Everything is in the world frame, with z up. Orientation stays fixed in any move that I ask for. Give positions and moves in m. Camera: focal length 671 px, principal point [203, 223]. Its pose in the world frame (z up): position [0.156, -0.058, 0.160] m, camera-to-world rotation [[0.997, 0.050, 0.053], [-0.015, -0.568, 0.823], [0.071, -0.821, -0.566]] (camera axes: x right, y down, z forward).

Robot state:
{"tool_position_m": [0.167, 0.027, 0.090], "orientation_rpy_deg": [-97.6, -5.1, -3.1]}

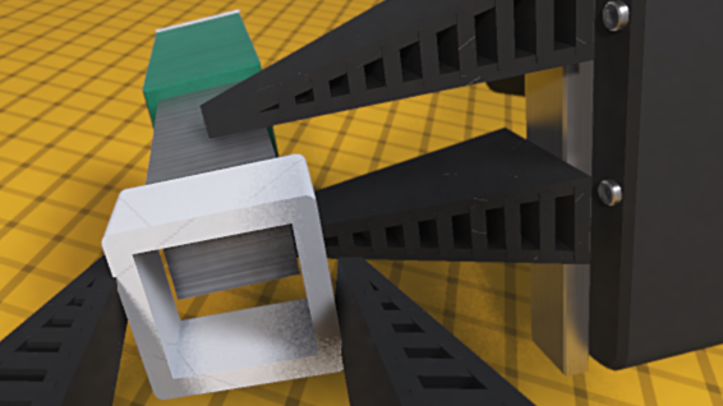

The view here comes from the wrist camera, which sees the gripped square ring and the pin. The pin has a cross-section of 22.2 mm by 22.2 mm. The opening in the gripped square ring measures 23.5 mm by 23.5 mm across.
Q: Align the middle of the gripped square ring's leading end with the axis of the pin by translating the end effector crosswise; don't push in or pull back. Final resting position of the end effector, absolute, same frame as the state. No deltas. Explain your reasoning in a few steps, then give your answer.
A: Now at [0.167, 0.027, 0.090]
Move by [-0.001, 0.001, 0.003]
x: 0.167 - 0.001 = 0.166
y: 0.027 + 0.001 = 0.028
z: 0.090 + 0.003 = 0.093
Final answer: [0.166, 0.028, 0.093]
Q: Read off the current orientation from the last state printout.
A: [-97.6, -5.1, -3.1]
